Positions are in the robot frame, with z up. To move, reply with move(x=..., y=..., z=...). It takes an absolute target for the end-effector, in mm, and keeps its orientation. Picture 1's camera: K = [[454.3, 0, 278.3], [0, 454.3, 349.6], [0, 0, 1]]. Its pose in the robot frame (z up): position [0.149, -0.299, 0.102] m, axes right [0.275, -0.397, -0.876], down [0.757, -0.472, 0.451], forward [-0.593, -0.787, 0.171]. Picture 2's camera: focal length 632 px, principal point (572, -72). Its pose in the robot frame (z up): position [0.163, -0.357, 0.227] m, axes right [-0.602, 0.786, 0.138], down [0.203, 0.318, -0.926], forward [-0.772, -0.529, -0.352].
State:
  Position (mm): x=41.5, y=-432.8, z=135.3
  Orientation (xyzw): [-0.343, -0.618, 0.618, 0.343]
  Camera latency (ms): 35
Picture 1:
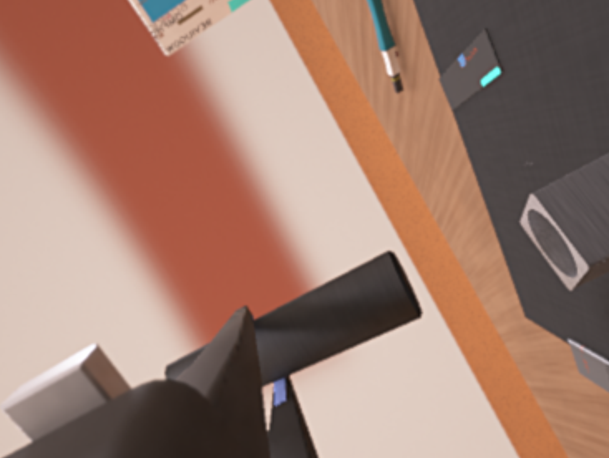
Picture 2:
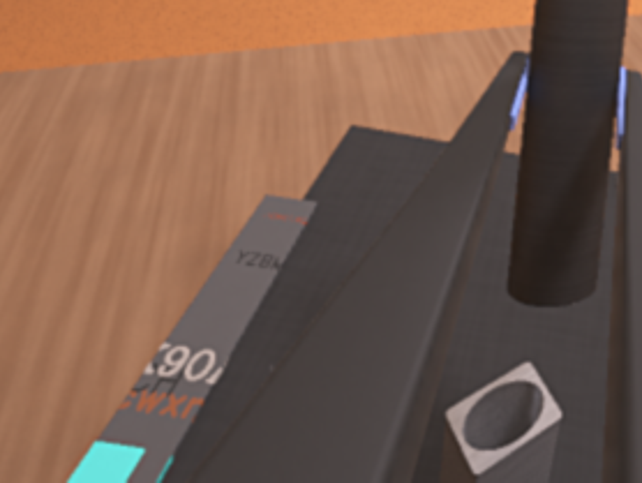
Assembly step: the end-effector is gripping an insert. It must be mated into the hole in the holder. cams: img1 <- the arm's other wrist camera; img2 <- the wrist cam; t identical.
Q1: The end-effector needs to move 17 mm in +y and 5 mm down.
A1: move(x=41.5, y=-415.8, z=130.3)
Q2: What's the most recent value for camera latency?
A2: 35 ms
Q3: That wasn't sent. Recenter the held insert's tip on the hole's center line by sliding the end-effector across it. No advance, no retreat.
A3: move(x=50.8, y=-435.4, z=135.3)
